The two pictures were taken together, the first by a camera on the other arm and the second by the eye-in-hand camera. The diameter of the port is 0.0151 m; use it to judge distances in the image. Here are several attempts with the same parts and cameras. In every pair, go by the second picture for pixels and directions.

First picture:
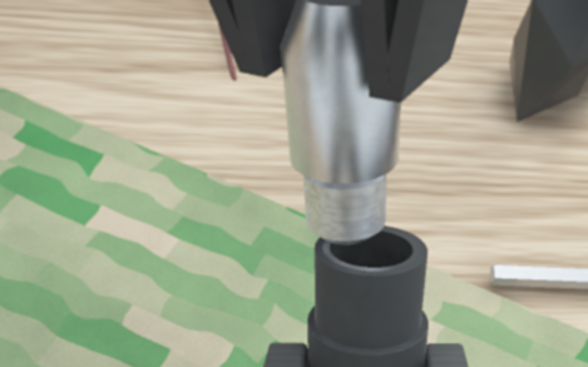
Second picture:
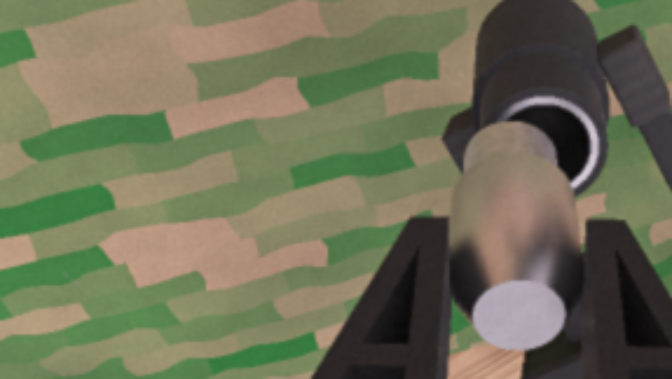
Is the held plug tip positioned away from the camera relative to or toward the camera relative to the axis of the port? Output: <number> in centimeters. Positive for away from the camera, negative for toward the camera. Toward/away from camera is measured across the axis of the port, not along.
-0.03
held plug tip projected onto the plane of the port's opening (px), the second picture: (509, 147)
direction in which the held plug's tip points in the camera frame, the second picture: [-0.04, -0.63, 0.78]

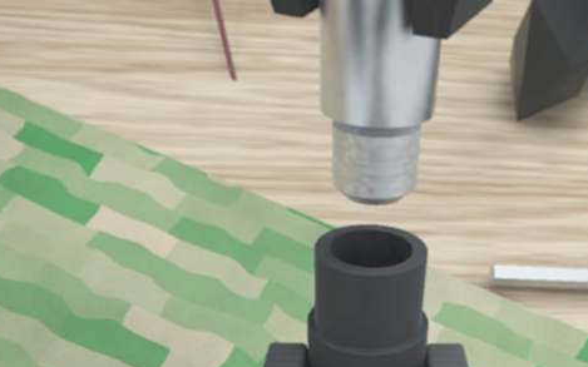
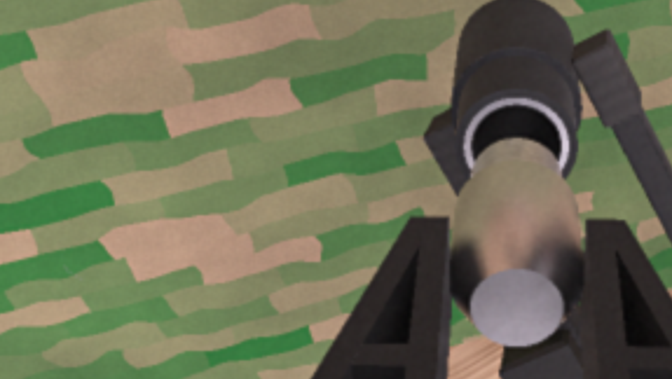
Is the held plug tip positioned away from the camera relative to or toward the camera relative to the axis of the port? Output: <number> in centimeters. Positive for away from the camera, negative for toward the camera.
0.00
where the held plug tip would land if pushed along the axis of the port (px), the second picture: (516, 146)
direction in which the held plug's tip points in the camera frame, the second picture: [0.00, -0.53, 0.85]

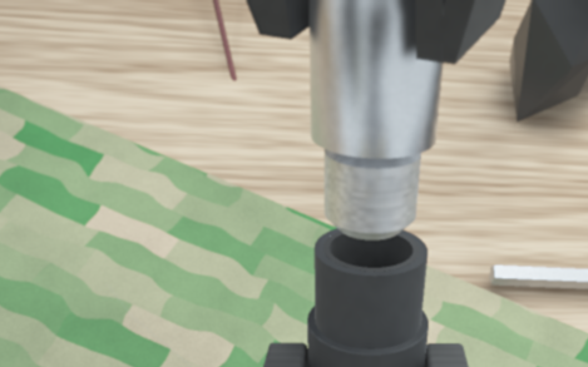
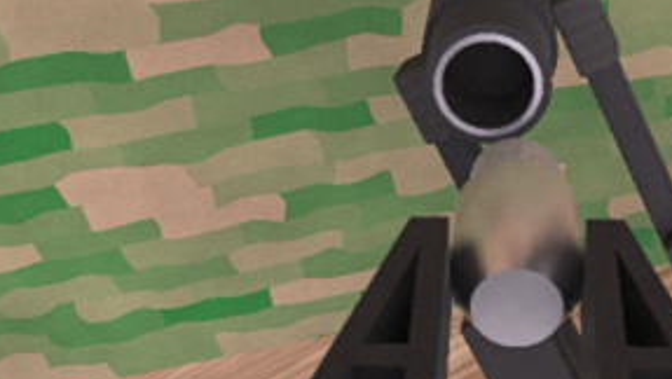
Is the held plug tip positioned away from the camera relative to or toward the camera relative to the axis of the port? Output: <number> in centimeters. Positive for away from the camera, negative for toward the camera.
1.07
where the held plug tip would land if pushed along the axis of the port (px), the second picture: (516, 148)
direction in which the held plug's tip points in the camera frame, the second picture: [0.00, -0.53, 0.85]

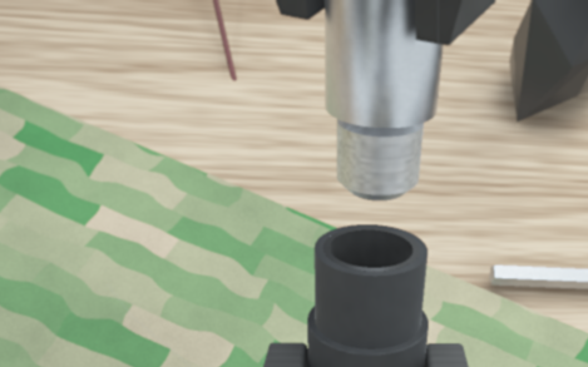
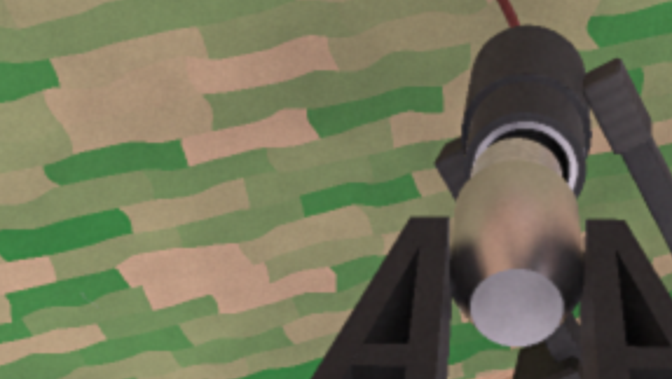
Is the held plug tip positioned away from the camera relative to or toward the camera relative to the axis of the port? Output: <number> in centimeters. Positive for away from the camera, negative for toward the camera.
-0.35
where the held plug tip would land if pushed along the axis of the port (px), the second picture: (517, 150)
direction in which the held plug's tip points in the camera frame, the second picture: [0.00, -0.53, 0.85]
